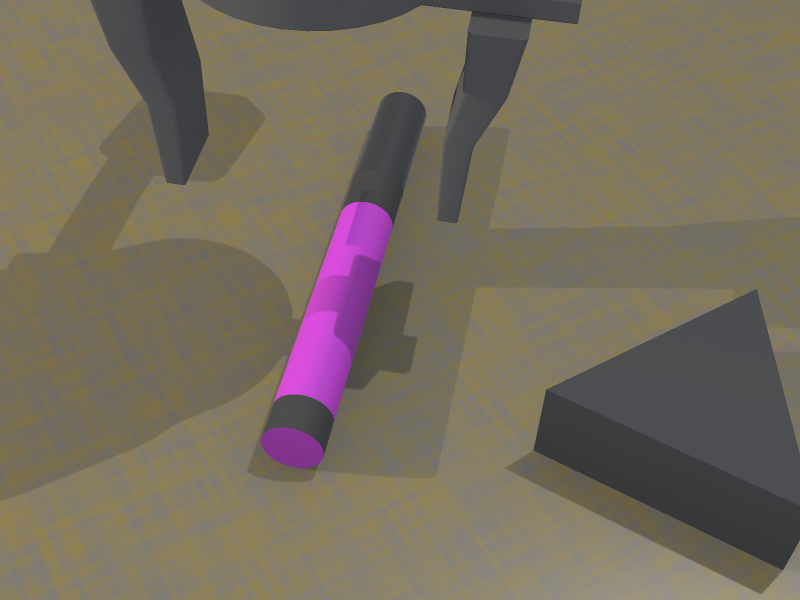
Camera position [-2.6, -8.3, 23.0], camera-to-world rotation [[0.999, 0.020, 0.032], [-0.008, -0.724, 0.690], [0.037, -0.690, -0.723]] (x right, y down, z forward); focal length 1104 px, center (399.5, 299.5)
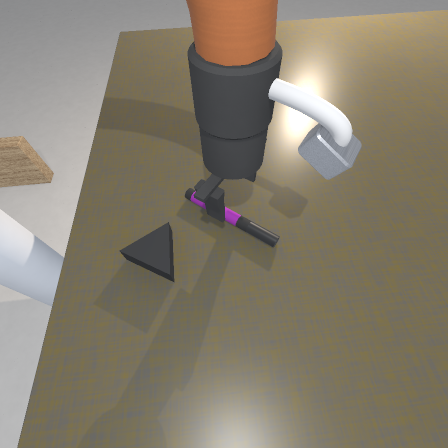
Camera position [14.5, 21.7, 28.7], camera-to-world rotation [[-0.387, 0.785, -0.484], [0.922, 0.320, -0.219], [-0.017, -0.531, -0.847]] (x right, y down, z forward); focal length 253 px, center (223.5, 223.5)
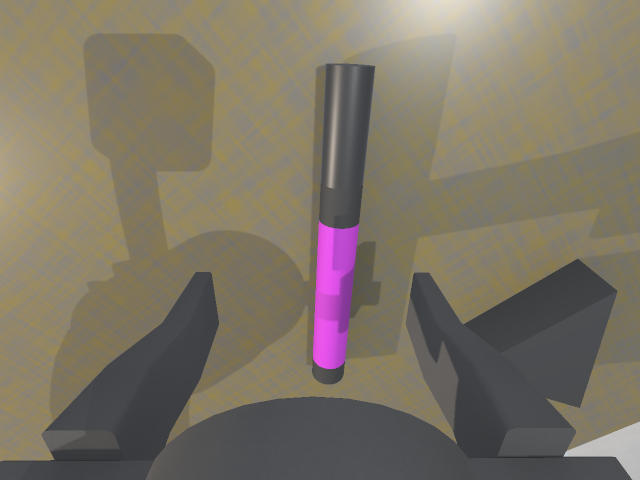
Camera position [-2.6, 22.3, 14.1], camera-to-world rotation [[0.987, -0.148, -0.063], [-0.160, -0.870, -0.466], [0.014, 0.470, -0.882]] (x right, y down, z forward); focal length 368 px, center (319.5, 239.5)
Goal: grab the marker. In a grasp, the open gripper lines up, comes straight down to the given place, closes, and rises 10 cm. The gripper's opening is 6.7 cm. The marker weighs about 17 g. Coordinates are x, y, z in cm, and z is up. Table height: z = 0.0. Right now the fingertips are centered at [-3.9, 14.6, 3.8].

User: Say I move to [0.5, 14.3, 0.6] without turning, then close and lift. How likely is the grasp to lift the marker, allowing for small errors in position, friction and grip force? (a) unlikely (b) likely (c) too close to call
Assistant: a

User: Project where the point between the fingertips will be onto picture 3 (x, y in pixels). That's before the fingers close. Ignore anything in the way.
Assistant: [418, 245]

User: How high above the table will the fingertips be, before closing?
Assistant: 0.6 cm

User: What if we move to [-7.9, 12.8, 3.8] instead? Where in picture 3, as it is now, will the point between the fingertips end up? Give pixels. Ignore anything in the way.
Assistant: [217, 352]

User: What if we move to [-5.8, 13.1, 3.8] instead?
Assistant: [268, 340]
